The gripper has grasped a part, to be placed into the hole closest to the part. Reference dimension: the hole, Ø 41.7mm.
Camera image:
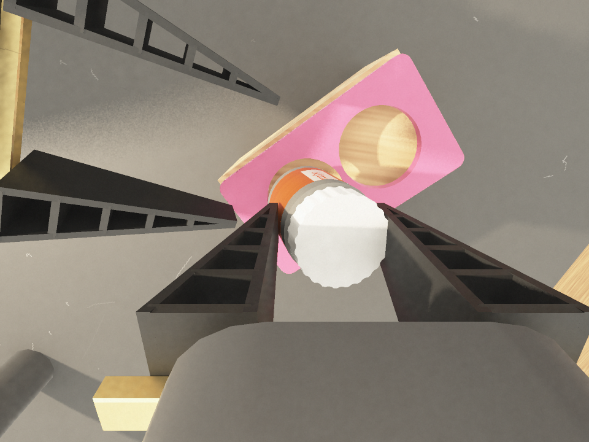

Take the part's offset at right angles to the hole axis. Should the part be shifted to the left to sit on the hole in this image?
No
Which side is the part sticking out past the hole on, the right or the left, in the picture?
left
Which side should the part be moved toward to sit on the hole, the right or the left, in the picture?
right
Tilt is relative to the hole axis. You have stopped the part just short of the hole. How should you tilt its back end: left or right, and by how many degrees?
Left, 13°
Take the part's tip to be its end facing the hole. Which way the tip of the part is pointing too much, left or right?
It points too much to the left.
